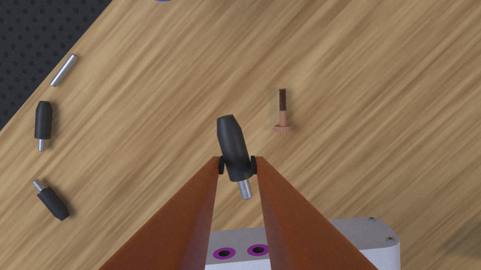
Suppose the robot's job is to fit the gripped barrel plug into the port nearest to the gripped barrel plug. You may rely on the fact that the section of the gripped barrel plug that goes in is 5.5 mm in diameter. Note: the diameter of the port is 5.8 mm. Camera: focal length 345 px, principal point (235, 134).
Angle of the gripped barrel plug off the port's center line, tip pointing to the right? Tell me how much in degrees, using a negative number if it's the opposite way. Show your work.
Tip at (247, 197)
30 mm back along its center line: (230, 138)
If it were straight, that would be at (241, 136)
The difference has a component of 10.2 px to the left
At about 2.19 px/mm, that's 10.2 / 2.19 = 4.7 mm
Its rear end leans asin(4.7 / 30) = 9° that way, so its tip points to the right
=> 9

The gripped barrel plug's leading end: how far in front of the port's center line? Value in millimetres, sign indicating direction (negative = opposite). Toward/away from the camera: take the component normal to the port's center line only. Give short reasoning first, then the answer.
Tip at (247, 197), port at (258, 250)
Gap along the axis ≈ 27.3 mm
Pushed straight in, it lands at (253, 250)
Its miss has a component of 0.0 px away from the viewer
Scale that way ≈ 1.05 px/mm
Offset = 0.0 / 1.05 = 0.0 mm
=> 0.0
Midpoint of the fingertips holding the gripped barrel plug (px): (237, 159)
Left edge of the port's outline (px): (252, 250)
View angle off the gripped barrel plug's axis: 67°
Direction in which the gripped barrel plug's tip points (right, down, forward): [0.26, 0.94, 0.21]
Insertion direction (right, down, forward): [0.11, 0.98, 0.18]
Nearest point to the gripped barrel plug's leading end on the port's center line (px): (252, 197)
